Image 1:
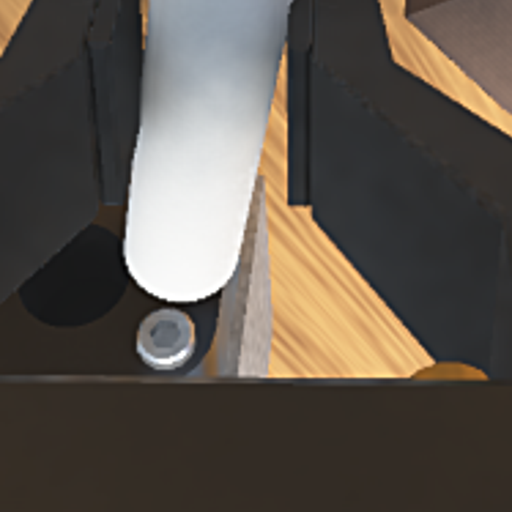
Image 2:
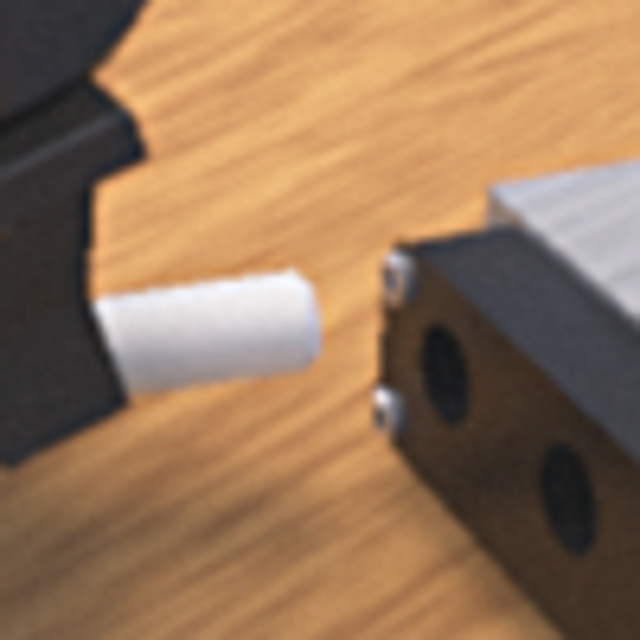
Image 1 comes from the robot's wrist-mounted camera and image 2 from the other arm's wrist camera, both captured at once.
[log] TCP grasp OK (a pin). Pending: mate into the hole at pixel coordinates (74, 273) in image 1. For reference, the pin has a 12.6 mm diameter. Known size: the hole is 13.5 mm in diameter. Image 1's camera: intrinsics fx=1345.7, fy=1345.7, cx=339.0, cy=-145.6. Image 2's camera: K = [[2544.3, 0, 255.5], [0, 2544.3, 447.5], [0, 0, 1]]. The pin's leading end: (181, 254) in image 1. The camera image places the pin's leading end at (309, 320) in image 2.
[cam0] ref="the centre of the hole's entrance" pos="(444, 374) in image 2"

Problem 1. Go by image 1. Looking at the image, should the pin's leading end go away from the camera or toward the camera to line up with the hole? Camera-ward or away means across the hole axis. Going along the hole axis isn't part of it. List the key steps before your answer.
Image 1: tip at (181, 254), hole at (74, 273)
Image 2: tip at (309, 320), hole at (444, 374)
Let g be the gap along the axis, d the offset away from image 1's camera, and s the offset to the right in image 1
s ≈ 12.2 mm
In image 1 it looks -1.8 mm out along the axis: 0.48 g + 0.88 d - 0.07 s = -1.8
In image 2 it looks 15.4 mm out along the axis: 0.9 g + 0.09 d + 0.43 s = 15.4
Solving: g = 12.0 mm, d = -7.6 mm
=> away
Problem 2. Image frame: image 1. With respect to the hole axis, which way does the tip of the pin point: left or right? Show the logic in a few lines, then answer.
Tip at (181, 254)
30 mm back along its center line: (206, 97)
If it were straight, that would be at (157, 102)
The difference has a component of 48.2 px right
At about 10.55 px/mm, that's 48.2 / 10.55 = 4.6 mm
Its tail end leans asin(4.6 / 30) = 9° that way, so its tip points left
=> left
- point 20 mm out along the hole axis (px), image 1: (50, 187)
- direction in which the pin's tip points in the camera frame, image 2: [0.96, -0.15, 0.23]
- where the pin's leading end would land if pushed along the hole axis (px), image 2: (394, 304)
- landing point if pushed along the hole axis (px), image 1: (188, 303)
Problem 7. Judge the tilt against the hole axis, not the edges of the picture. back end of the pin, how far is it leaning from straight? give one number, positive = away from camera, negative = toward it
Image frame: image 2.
+8°
